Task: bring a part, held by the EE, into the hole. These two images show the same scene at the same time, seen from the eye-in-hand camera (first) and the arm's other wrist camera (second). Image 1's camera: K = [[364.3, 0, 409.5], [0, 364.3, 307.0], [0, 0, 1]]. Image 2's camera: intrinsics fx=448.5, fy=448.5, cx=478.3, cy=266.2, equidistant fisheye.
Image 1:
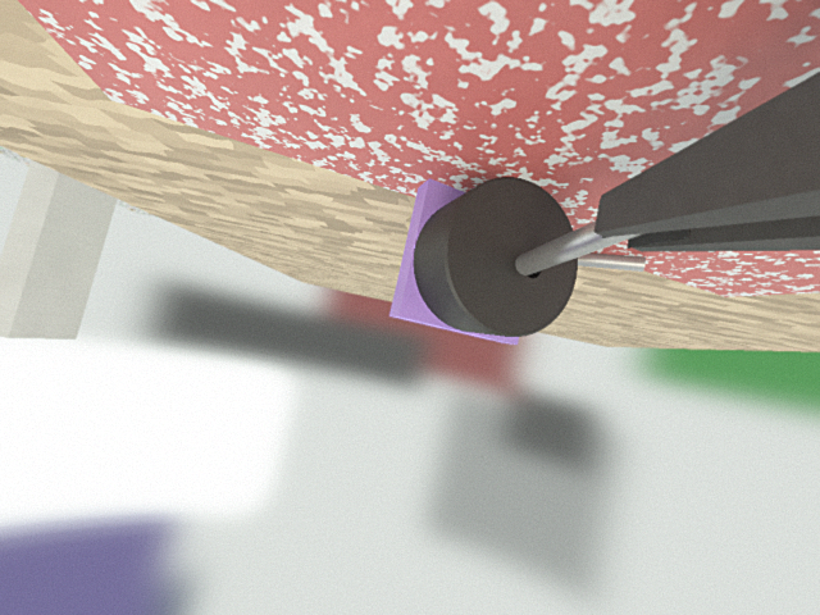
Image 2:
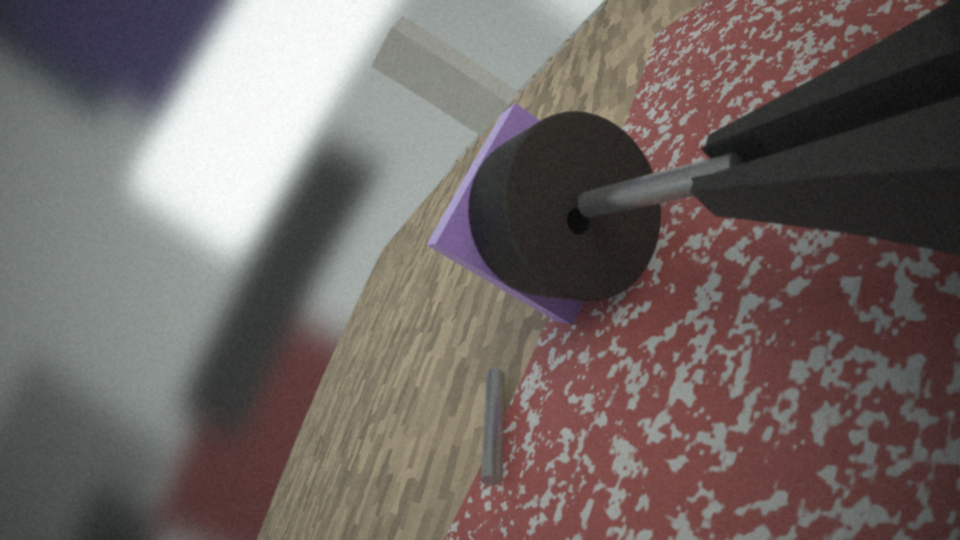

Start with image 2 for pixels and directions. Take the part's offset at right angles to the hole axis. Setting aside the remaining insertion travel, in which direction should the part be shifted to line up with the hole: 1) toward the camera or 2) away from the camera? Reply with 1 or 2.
1

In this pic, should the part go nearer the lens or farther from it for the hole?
Nearer

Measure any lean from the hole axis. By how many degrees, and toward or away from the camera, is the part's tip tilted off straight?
8.4 degrees, toward the camera.

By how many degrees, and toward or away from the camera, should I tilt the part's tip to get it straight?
8.4 degrees, away from the camera.

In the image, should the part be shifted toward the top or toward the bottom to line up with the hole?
Toward the bottom

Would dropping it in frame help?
Yes
